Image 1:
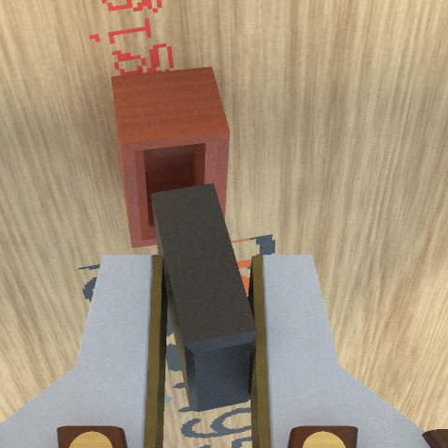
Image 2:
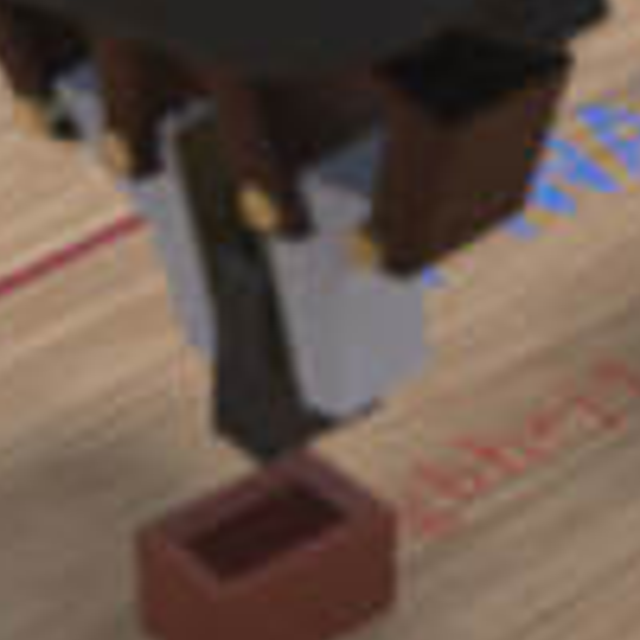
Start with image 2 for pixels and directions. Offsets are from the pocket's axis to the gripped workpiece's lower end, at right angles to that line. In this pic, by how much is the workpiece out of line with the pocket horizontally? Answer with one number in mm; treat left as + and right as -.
-4 mm

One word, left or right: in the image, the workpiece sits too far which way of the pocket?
right

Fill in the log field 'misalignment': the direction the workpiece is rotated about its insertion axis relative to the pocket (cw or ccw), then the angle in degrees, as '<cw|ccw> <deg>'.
ccw 2

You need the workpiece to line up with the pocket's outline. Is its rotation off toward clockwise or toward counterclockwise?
It's off toward counterclockwise.

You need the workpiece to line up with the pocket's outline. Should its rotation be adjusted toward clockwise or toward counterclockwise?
It should be adjusted toward clockwise.

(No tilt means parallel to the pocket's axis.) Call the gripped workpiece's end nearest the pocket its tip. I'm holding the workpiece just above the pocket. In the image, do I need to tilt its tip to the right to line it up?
Yes

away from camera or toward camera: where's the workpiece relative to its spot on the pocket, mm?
away from camera, 3 mm

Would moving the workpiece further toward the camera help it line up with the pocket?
Yes

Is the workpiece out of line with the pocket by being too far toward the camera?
No
